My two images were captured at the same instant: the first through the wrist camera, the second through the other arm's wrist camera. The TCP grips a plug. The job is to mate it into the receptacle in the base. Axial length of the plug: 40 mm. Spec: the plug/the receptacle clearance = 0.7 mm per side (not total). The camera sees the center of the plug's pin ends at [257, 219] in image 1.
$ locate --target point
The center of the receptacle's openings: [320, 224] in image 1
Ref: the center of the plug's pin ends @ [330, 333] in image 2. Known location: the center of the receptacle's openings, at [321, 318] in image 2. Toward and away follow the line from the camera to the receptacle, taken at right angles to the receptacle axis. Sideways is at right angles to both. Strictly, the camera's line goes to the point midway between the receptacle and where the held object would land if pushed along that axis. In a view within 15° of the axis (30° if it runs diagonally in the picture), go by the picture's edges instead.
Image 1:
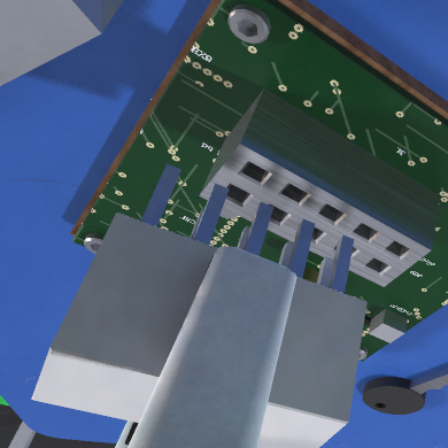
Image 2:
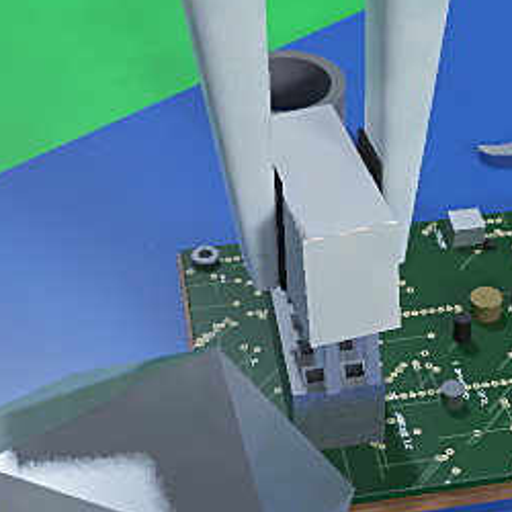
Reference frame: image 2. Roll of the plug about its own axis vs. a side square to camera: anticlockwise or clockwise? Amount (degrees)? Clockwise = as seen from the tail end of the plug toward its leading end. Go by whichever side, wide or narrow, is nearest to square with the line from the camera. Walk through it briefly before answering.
Across its leading end, its midline runs from [304, 339] to [354, 327]
Square to the camera, that would run from [304, 335] to [355, 331]
So it's rolled about 13° anticlockwise
Final answer: 13 degrees anticlockwise

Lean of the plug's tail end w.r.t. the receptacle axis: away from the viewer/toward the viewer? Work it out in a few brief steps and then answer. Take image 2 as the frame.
If it were straight, the plug would be seen about 47° from end-on
It's seen about 49° from end-on
Its tail end leans 49 - 47 = 2° away from the viewer, so its leading end points toward the viewer
Final answer: away

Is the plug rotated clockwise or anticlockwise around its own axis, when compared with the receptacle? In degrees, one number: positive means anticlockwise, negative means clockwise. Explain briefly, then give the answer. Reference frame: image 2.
Across its leading end, its midline runs from [304, 339] to [354, 327]
Matched to the receptacle, that would run from [304, 337] to [355, 329]
So it's rolled about 6° anticlockwise
Final answer: 6

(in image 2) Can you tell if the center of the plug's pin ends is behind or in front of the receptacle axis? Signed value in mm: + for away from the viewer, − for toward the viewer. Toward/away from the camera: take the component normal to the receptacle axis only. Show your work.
Image 2: leading end at [330, 333], receptacle at [321, 318]
Image 1: leading end at [257, 219], receptacle at [320, 224]
Let g be the gap along the axis, d the offset away from image 2's camera, and s the offset to the right in image 2
s ≈ 1.6 mm
In image 2 it looks -3.0 mm out along the axis: 0.74 g + 0.67 d = -3.0
In image 1 it looks -11.1 mm across the axis (right is positive): 0.89 d - 0.47 s = -11.1
Solving: g = 6.5 mm, d = -11.6 mm
Final answer: -11.6

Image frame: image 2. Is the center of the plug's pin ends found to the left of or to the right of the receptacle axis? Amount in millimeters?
1.6 mm right

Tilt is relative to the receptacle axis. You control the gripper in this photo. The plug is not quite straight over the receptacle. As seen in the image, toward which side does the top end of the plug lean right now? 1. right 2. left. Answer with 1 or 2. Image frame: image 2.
2

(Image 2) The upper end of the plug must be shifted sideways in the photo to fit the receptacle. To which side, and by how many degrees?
Right, 2°
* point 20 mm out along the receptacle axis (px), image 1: [297, 303]
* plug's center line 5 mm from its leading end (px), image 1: [251, 239]
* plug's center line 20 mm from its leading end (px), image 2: [324, 254]
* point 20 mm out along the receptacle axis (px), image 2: [319, 244]
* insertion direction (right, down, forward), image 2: [0.00, 0.77, 0.64]
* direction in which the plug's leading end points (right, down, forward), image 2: [0.04, 0.78, 0.62]
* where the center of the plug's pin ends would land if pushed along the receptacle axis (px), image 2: [330, 357]
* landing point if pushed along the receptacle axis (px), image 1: [266, 195]

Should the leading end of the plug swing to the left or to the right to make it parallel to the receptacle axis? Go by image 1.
right

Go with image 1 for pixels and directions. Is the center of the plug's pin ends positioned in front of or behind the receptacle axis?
in front

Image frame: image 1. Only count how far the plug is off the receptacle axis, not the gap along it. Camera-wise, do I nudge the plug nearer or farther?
farther

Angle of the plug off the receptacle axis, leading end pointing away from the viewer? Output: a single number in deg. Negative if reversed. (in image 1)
1
